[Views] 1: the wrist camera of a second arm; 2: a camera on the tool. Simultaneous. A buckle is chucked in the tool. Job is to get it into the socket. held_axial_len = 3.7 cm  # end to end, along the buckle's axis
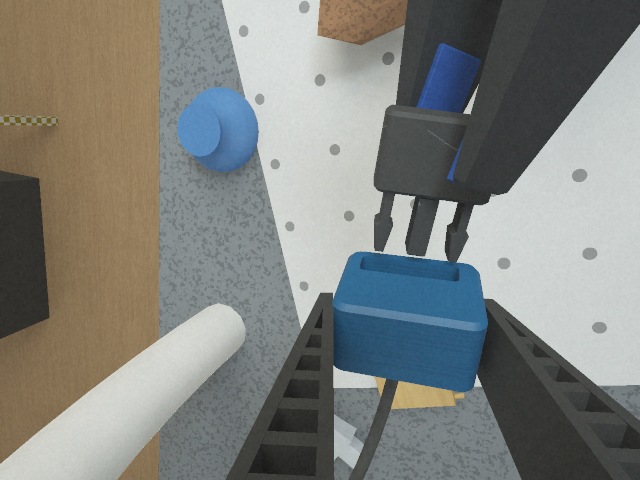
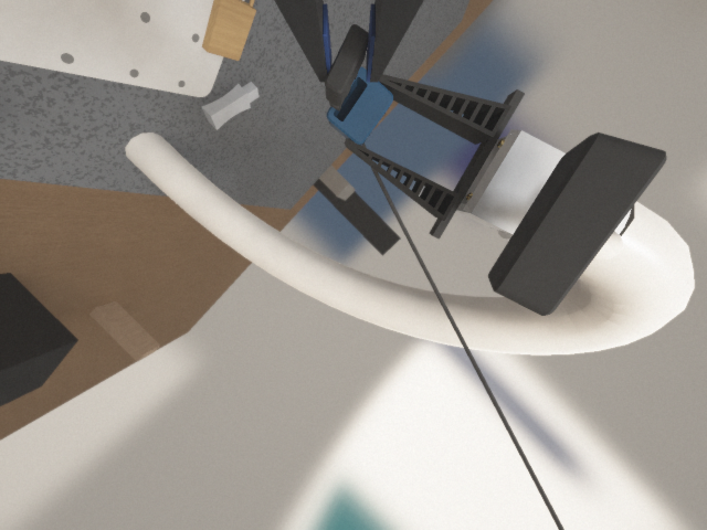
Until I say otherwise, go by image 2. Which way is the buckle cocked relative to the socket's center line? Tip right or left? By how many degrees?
4° left
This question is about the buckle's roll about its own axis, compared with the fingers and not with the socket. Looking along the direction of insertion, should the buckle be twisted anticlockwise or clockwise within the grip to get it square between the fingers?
anticlockwise
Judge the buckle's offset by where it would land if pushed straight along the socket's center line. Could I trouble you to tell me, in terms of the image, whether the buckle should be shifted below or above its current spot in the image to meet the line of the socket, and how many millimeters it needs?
Below, 4.2 mm
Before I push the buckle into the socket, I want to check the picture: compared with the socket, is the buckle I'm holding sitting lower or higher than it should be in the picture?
higher
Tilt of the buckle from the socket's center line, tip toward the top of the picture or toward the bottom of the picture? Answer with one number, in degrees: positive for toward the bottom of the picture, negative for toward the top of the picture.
5
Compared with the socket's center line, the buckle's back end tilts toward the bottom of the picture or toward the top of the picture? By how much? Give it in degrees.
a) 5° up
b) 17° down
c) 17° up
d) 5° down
a
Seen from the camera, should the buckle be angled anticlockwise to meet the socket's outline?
No
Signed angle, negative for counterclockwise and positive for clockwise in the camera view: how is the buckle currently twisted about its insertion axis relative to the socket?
-8°
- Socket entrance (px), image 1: (408, 268)
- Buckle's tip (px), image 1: (414, 250)
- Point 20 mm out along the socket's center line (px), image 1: (416, 196)
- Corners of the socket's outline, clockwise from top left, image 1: (362, 255), (458, 267), (459, 282), (358, 269)
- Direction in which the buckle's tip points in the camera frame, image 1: [-0.10, 0.88, 0.47]
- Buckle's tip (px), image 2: (343, 90)
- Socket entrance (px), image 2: (350, 99)
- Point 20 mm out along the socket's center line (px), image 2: (350, 89)
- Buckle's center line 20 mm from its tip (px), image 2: (345, 75)
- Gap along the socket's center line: 2.3 mm
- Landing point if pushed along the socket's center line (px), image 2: (343, 91)
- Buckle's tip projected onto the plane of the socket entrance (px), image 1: (413, 258)
